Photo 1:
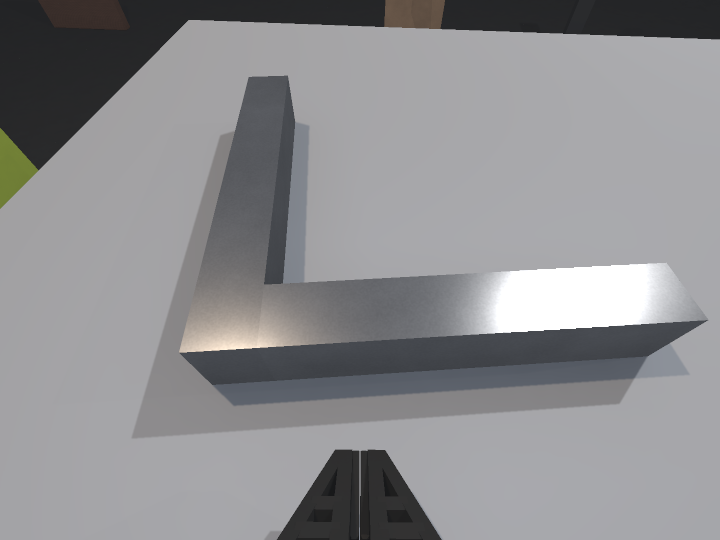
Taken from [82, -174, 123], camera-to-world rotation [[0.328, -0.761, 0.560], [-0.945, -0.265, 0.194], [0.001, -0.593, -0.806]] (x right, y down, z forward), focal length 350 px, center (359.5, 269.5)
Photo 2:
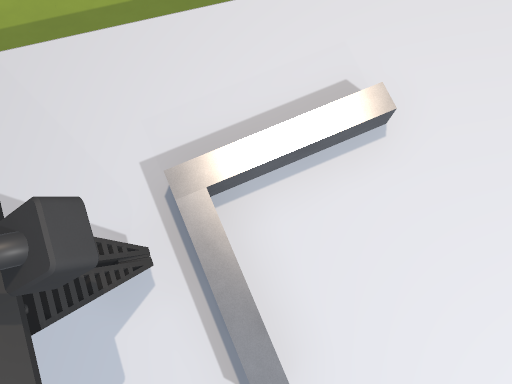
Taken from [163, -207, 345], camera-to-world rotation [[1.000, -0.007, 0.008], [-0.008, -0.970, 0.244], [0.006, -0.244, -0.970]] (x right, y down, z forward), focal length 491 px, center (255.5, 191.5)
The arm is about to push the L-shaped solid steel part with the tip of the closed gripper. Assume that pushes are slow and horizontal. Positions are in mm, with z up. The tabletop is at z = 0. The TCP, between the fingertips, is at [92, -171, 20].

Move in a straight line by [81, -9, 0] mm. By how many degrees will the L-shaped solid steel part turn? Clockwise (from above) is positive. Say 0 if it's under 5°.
-19

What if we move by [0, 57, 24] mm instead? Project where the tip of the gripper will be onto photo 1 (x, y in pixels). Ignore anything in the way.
[125, 370]
